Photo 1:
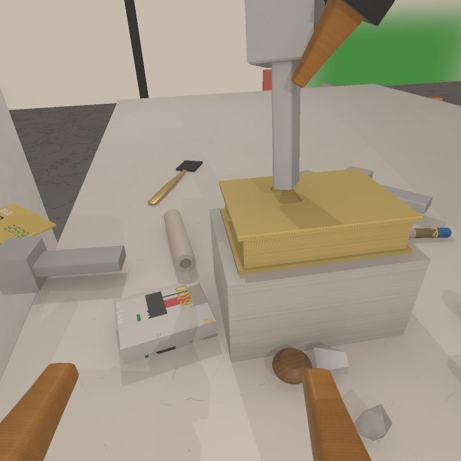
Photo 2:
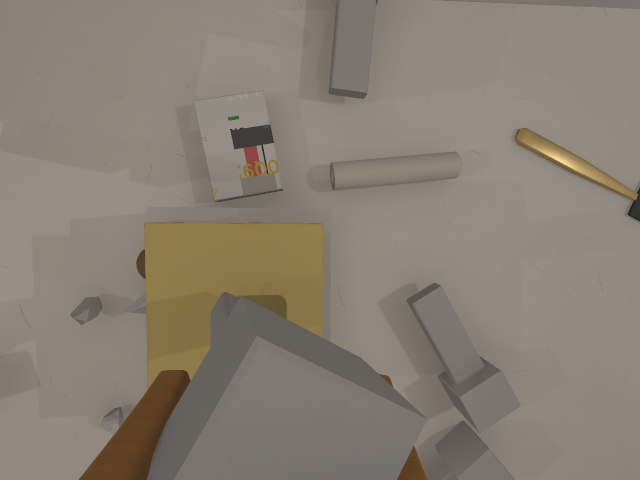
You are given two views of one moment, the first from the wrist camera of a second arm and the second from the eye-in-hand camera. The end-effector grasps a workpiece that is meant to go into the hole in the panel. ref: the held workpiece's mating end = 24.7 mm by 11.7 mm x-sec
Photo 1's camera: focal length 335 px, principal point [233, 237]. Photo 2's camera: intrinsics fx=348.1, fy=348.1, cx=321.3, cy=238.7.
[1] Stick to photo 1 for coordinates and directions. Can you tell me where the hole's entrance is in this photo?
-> [285, 193]

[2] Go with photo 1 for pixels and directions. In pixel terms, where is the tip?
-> [286, 184]

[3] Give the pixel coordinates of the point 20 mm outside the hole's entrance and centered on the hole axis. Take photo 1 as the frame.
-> [287, 164]

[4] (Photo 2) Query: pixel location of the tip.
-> [242, 315]

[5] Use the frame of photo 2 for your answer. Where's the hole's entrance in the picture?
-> [254, 312]

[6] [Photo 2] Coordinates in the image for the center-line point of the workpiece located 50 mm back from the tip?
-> [257, 361]

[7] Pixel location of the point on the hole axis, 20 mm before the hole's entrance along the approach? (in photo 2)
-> [250, 326]

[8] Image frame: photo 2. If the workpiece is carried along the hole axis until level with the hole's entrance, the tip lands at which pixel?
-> [244, 310]

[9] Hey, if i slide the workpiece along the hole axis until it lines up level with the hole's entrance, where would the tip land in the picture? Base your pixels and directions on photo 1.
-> [285, 196]

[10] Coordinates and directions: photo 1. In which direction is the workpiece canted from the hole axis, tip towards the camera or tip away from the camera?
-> Towards

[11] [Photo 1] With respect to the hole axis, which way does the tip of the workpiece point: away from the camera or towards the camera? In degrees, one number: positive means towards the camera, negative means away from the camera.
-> 10

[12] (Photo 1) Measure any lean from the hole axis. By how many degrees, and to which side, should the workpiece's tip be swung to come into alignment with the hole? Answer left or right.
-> 4 degrees, left

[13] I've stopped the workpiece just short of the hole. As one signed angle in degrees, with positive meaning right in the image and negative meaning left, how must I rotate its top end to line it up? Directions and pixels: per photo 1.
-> 4°

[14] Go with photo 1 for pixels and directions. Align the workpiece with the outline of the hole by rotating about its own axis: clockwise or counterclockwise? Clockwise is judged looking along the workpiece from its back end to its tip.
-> Counterclockwise

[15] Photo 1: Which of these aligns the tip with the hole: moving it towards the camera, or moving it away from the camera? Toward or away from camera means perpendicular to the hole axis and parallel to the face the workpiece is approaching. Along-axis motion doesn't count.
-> Away

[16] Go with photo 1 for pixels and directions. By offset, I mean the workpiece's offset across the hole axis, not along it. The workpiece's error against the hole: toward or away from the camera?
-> Toward

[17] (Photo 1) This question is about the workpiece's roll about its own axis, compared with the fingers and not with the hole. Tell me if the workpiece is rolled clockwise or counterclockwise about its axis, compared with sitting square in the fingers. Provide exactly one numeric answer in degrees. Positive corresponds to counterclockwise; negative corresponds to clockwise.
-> -31
